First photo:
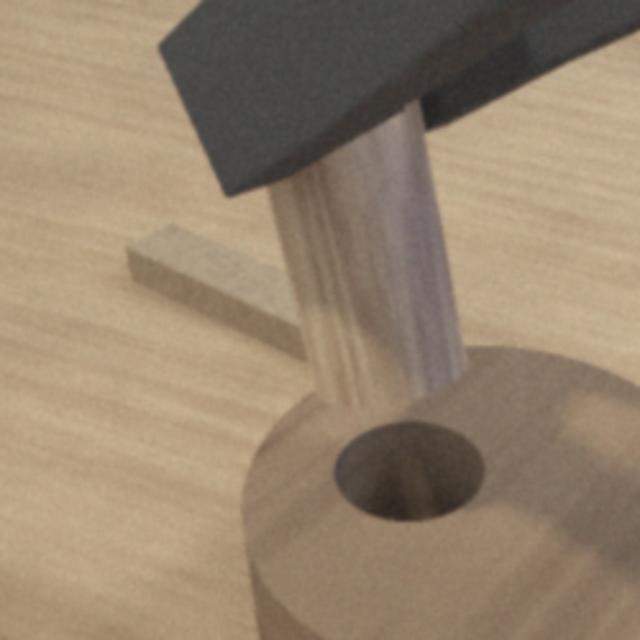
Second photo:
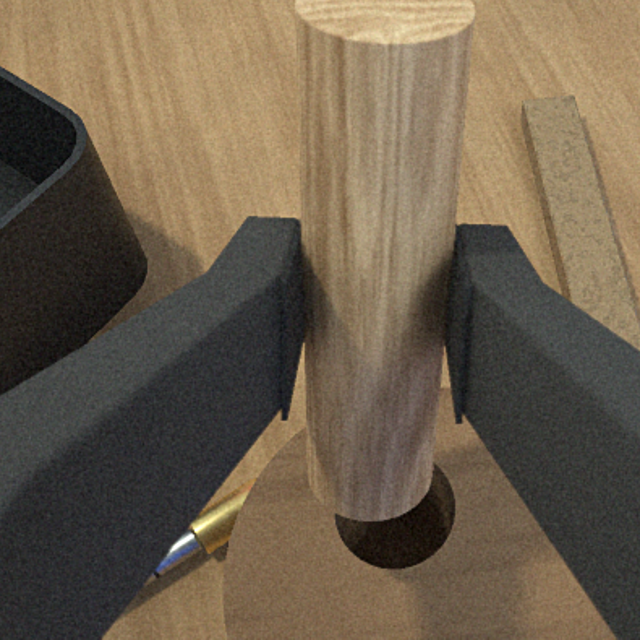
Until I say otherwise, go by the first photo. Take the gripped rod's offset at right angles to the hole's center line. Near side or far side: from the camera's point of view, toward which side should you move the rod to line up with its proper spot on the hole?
Far side

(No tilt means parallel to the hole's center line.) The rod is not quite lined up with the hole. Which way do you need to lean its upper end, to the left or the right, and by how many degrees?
To the right, 10°

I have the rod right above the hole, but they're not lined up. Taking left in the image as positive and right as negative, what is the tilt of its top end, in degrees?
10°

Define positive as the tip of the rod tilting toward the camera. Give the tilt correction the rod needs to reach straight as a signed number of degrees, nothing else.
-17

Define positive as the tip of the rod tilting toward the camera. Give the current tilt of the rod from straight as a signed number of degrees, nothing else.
17

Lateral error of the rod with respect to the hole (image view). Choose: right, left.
Left
